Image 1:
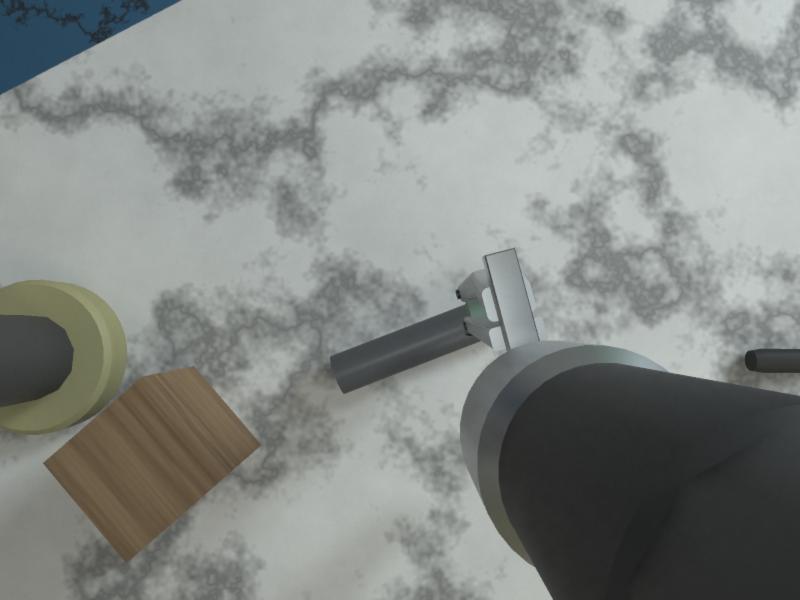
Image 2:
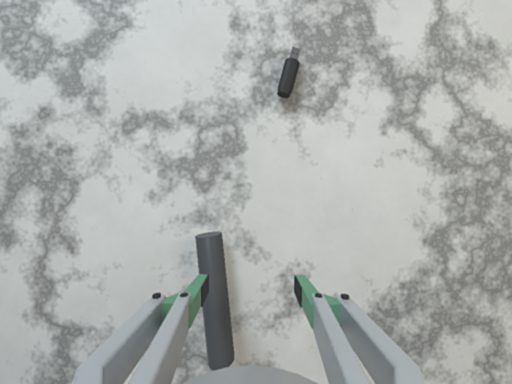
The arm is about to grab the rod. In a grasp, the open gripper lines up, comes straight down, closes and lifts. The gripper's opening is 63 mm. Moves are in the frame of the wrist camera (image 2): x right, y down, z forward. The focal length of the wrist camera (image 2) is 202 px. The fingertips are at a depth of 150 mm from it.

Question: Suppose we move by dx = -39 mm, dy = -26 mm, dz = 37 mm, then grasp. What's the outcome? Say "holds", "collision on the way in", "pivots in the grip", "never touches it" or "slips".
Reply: holds

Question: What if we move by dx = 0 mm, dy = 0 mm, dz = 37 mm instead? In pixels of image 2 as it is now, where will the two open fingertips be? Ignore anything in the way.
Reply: (218, 265) and (286, 265)

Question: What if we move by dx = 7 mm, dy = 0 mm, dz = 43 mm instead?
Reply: (227, 262) and (293, 263)

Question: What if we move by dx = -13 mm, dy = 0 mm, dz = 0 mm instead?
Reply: (191, 283) and (276, 283)

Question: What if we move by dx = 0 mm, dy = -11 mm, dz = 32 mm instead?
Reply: (217, 254) and (287, 255)

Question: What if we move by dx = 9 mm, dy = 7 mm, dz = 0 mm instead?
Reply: (221, 292) and (306, 293)

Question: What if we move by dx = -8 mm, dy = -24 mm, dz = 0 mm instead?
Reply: (198, 250) and (283, 251)
